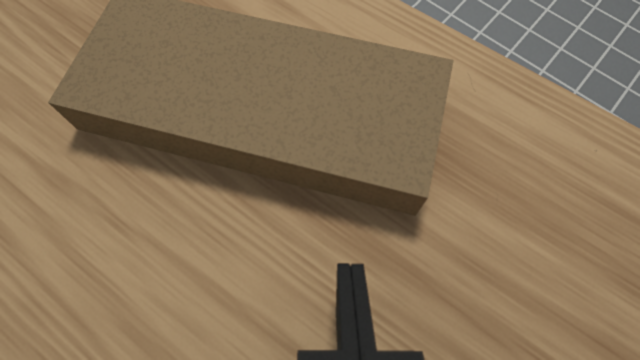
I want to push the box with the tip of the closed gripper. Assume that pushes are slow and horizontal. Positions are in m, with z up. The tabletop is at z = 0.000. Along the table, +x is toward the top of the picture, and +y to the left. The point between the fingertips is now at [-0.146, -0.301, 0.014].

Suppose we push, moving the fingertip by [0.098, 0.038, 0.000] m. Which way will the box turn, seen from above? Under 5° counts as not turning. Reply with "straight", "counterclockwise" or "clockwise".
counterclockwise

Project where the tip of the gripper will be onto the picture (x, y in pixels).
[254, 56]

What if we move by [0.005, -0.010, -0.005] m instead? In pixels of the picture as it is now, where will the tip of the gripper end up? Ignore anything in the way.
[374, 274]

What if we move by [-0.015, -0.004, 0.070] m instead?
[400, 319]
